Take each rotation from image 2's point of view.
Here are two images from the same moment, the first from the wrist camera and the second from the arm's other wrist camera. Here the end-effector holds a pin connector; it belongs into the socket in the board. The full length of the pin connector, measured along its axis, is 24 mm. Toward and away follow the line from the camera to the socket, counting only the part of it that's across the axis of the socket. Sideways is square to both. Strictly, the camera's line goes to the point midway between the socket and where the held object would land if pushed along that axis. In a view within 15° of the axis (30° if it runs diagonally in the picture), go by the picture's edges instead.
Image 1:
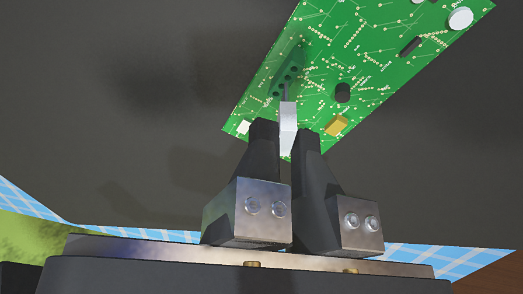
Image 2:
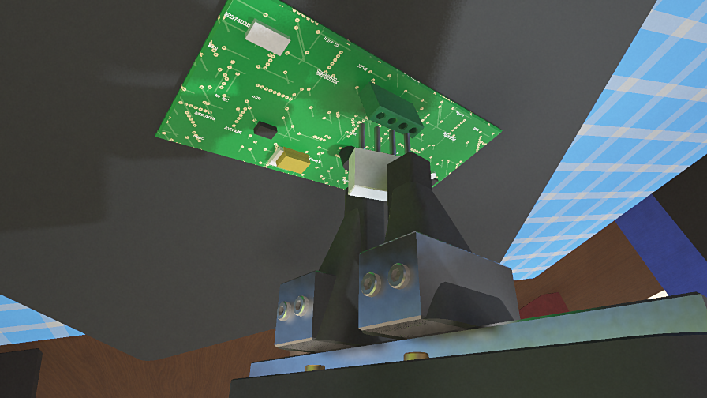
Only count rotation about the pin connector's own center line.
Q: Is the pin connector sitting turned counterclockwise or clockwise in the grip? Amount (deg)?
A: 22.0 degrees counterclockwise

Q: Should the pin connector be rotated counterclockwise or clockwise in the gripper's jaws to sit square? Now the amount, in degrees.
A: 22.0 degrees clockwise
